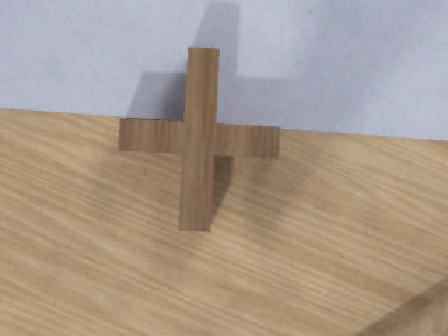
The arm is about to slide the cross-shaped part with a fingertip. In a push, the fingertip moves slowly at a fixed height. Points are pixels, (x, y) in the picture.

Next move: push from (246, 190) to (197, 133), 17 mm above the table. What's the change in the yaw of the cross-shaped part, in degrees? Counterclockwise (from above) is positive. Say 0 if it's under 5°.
0
